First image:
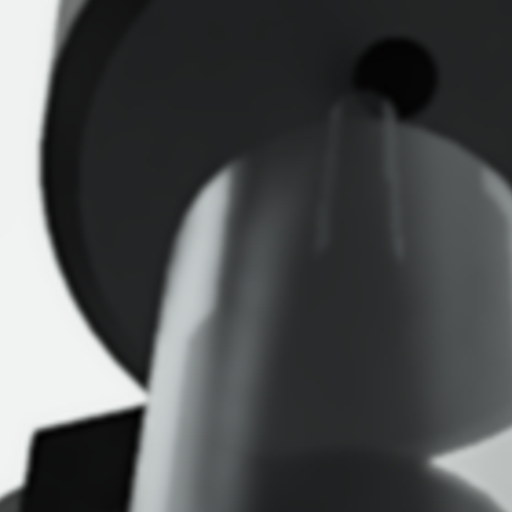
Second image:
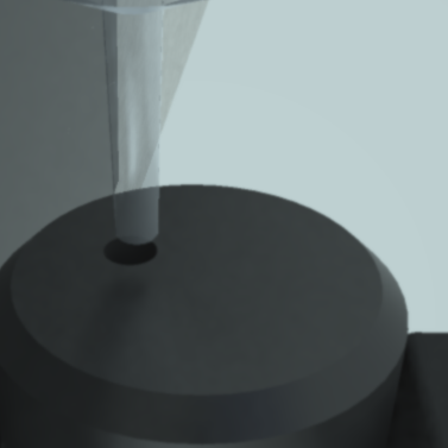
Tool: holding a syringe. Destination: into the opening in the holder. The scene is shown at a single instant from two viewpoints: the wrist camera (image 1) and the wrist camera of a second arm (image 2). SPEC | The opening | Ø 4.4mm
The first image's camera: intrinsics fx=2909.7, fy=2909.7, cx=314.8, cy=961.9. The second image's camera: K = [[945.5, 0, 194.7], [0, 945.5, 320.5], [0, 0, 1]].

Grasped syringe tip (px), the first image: (362, 122)
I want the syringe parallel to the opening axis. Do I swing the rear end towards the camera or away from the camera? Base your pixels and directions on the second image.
Away
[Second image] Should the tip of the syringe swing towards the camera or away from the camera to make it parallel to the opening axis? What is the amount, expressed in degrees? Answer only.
3 deg towards
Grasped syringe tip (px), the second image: (136, 232)
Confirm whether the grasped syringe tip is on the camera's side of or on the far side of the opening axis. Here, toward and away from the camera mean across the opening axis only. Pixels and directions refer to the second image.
Camera's side
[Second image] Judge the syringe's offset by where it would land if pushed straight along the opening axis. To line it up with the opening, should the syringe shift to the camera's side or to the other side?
the other side
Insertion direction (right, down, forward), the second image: [-0.02, 0.80, 0.60]
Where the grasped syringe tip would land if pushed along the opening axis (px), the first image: (360, 101)
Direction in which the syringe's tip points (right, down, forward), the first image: [0.02, -0.61, 0.79]
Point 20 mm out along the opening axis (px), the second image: (123, 4)
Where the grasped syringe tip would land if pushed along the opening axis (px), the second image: (137, 264)
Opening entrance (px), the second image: (130, 250)
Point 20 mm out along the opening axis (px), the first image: (417, 232)
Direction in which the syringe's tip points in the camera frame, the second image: [-0.02, 0.77, 0.64]
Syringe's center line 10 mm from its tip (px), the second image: (134, 115)
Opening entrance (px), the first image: (395, 79)
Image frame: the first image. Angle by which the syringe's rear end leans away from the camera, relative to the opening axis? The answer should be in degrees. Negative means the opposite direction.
+1
